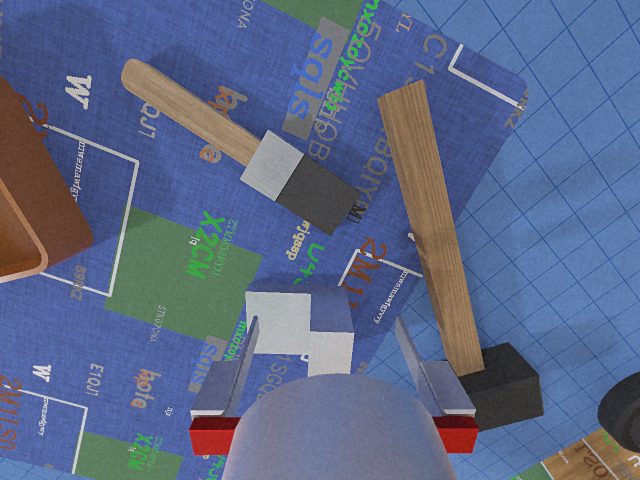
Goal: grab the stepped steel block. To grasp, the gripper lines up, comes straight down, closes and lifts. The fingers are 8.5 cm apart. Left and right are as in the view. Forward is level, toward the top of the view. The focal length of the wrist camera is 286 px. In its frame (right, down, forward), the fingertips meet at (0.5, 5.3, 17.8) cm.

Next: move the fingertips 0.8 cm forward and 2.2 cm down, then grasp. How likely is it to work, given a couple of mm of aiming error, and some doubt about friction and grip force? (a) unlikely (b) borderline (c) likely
a

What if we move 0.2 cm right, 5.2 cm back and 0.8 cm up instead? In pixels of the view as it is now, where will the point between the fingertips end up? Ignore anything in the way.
(329, 398)

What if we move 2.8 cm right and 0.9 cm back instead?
(371, 336)
